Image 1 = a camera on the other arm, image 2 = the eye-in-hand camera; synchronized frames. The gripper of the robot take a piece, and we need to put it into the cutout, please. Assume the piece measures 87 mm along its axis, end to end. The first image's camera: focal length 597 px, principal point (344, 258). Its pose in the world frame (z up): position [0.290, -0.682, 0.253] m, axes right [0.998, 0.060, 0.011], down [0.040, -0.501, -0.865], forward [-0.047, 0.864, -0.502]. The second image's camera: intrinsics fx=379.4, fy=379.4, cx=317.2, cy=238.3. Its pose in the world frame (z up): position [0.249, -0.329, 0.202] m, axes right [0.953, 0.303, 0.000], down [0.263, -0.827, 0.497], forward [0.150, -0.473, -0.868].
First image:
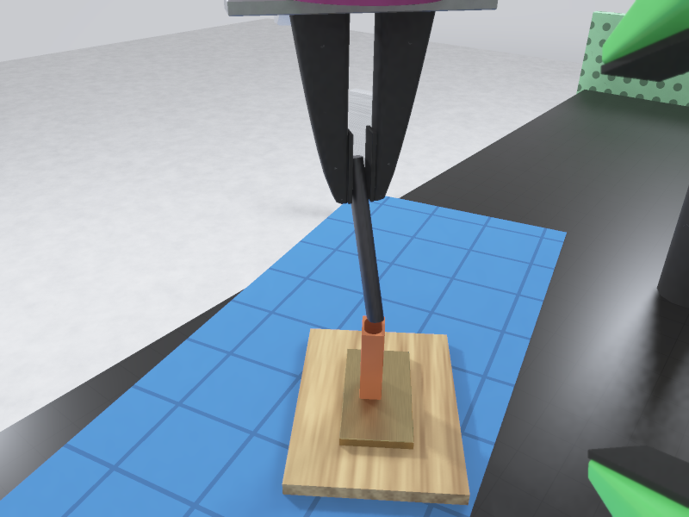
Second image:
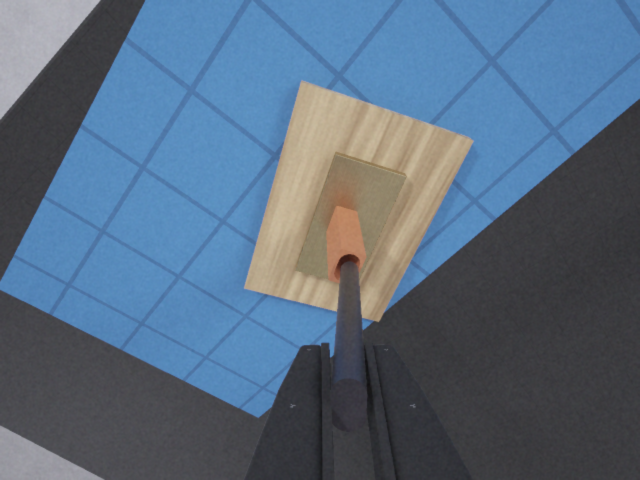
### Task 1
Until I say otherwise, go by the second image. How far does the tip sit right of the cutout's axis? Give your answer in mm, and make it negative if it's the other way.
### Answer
1
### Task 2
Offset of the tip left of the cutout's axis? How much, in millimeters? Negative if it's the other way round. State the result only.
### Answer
-1
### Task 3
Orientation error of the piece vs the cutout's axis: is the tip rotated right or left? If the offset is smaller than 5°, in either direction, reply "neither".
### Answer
neither
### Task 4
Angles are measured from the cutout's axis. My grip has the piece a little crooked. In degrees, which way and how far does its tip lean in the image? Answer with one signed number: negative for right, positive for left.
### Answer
-2°
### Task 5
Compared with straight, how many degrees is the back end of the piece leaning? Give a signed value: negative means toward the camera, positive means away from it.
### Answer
-17°
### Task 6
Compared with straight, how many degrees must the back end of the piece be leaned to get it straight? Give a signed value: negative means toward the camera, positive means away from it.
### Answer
+17°
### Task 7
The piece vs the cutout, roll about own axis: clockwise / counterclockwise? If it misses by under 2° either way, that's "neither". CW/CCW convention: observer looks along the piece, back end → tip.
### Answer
counterclockwise
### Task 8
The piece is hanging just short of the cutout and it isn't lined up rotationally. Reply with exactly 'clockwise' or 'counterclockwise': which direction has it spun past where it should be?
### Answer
counterclockwise
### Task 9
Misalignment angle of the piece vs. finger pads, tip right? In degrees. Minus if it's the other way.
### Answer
5
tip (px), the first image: (375, 318)
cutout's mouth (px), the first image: (373, 325)
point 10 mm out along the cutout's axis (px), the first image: (374, 310)
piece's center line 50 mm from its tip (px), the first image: (363, 228)
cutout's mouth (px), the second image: (347, 268)
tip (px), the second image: (349, 276)
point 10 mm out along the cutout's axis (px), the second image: (348, 281)
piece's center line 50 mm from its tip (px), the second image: (348, 328)
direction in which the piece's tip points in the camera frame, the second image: [0.08, -0.23, 0.97]
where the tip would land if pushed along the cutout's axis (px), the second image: (348, 269)
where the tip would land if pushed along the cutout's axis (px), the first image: (374, 326)
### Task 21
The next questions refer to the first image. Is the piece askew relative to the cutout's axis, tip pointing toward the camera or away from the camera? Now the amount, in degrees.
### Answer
toward, 14°
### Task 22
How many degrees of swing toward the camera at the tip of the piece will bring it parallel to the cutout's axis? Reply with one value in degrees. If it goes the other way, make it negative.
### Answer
-14
